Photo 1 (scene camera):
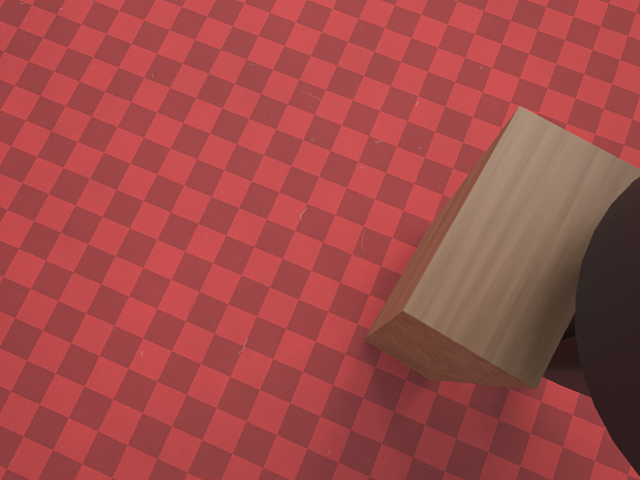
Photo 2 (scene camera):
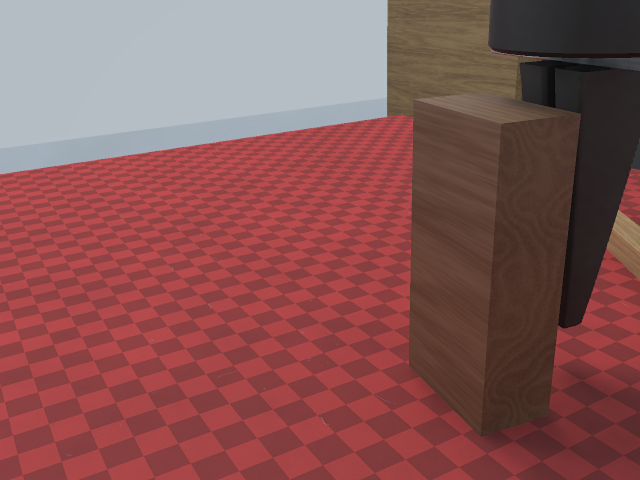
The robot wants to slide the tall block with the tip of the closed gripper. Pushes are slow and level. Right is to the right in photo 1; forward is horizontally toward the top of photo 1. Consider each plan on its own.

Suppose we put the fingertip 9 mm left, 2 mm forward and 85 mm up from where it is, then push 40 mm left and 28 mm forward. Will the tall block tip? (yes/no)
yes

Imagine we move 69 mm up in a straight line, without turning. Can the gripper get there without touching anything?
Yes.

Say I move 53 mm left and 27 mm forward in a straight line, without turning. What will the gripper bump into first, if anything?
The tall block

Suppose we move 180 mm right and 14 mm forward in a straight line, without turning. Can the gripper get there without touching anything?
Yes.
